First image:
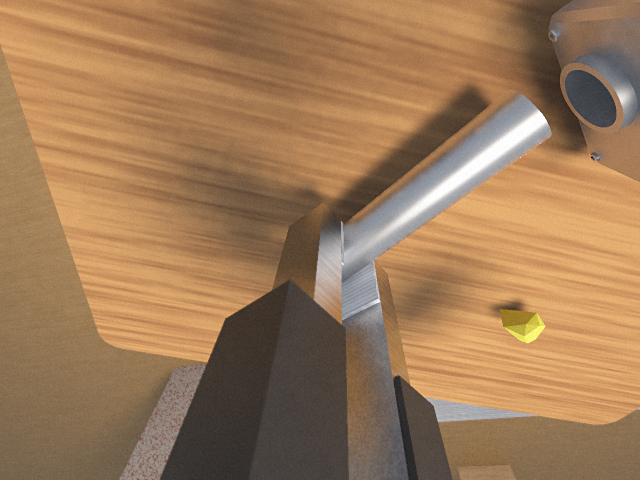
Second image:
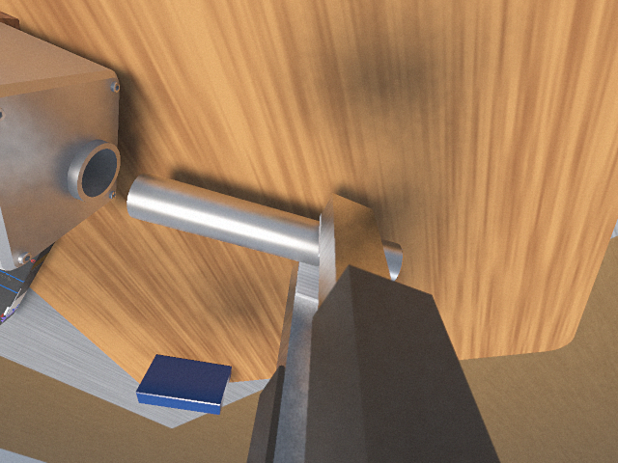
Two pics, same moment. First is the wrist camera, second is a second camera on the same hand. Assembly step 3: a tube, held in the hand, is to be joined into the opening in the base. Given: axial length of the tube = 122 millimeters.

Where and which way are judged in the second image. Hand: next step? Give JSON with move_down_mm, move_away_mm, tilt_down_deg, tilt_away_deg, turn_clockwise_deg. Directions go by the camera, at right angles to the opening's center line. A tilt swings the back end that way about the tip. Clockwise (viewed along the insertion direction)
{"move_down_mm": -3.0, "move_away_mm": -5.8, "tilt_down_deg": 5, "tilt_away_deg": 4, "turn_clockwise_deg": 0}
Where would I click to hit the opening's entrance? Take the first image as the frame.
(588, 99)
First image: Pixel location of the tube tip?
(528, 114)
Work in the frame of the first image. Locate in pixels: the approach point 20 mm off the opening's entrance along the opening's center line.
(524, 138)
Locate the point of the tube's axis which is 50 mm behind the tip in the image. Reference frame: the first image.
(408, 204)
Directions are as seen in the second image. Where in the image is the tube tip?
(141, 195)
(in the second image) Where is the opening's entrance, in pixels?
(100, 173)
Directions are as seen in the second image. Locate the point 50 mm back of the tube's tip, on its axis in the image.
(251, 225)
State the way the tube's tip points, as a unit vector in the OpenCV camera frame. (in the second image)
[-0.96, -0.27, -0.12]
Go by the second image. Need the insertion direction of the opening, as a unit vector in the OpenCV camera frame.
[-0.92, -0.35, -0.18]
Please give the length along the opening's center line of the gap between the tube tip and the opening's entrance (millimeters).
15.5 mm
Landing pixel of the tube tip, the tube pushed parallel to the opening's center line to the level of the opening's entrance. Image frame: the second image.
(105, 182)
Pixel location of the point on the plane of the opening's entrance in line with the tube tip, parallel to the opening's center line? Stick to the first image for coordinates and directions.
(577, 82)
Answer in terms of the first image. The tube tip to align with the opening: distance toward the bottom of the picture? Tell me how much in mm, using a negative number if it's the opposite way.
6.5
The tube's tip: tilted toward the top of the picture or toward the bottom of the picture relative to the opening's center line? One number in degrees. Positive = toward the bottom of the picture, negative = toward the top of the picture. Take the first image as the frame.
-5
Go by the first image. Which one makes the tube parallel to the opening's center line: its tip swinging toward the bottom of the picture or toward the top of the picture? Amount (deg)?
Down, 5°
